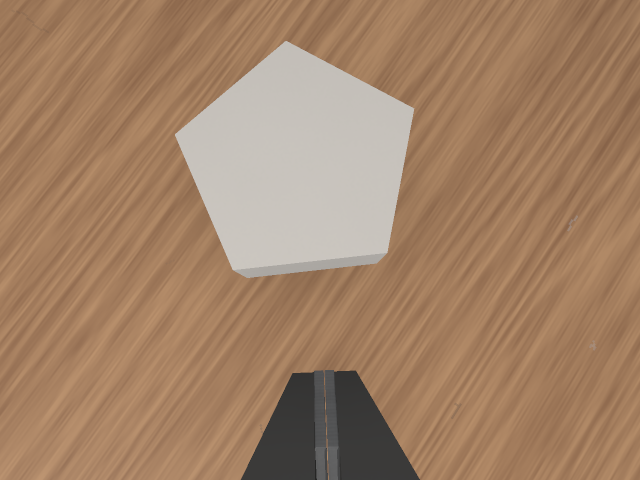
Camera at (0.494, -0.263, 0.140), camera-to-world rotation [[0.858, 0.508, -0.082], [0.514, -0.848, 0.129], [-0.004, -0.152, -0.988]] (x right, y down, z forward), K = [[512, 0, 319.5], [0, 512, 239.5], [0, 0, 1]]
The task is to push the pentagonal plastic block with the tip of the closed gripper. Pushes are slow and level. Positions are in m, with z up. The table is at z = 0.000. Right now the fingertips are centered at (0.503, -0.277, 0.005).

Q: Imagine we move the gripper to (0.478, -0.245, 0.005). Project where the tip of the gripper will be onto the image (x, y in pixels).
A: (304, 229)

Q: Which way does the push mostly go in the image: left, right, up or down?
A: up

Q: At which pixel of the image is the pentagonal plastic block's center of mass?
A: (300, 172)

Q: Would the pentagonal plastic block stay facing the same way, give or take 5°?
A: Yes

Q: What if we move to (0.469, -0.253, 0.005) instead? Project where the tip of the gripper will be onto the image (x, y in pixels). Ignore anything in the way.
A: (262, 239)

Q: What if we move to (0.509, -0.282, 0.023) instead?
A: (338, 430)

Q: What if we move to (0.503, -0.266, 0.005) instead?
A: (347, 347)

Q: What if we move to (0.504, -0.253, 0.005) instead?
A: (375, 305)
